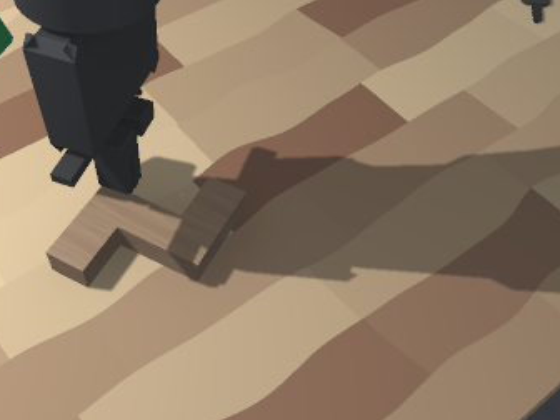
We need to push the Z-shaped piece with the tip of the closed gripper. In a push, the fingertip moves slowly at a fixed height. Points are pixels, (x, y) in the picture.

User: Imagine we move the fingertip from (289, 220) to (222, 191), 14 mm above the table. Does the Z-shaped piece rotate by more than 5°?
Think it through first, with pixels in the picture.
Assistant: In the picture, it goes mostly left.
The center of mass is at (150, 230). Projected to the push's height, it's at (149, 226).
The push's line passes above the center of mass.
Pushing left, above the center of mass, turns it counterclockwise.
Answer: Yes.
